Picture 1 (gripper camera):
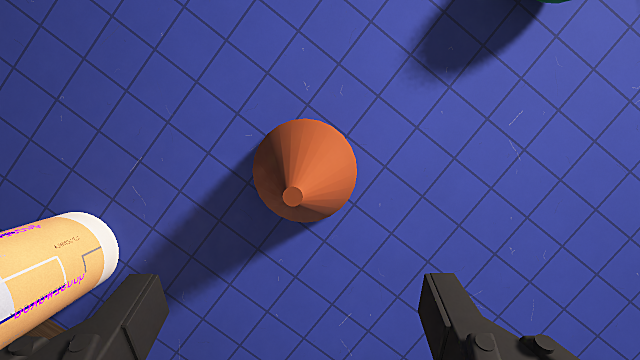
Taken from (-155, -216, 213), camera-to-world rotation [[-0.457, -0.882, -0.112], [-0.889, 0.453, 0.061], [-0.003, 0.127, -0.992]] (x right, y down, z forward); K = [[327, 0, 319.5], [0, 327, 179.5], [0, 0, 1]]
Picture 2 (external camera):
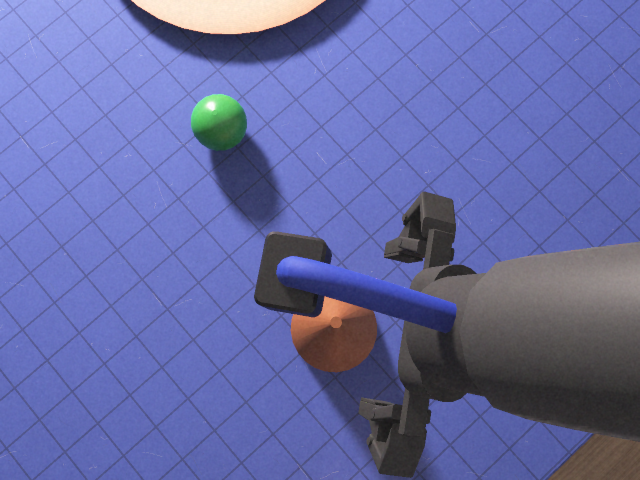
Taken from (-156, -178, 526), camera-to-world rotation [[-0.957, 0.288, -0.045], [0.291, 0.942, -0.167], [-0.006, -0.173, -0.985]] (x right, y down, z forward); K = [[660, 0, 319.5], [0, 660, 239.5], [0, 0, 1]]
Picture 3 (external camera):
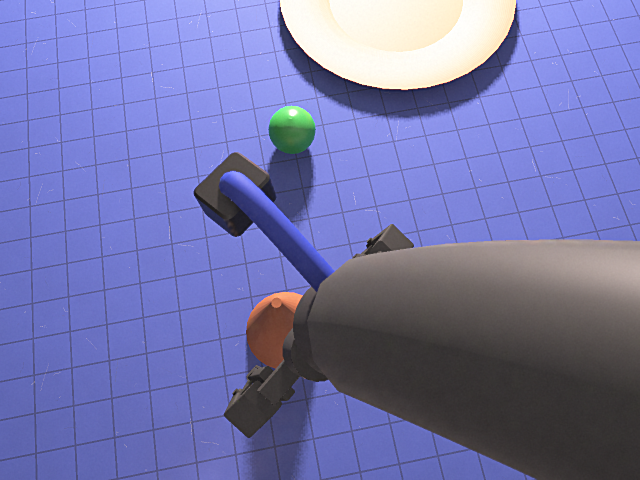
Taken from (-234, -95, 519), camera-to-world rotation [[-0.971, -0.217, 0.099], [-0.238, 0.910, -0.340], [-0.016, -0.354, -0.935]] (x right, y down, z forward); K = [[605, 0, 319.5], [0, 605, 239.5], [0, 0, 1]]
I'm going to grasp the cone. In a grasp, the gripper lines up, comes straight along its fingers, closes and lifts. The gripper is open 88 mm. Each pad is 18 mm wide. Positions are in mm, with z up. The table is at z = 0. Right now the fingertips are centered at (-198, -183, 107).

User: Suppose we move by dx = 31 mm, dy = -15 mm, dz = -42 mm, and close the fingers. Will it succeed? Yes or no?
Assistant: Yes

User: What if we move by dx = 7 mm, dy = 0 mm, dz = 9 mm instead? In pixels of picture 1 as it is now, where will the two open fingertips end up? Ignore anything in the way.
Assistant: (138, 287) and (418, 286)
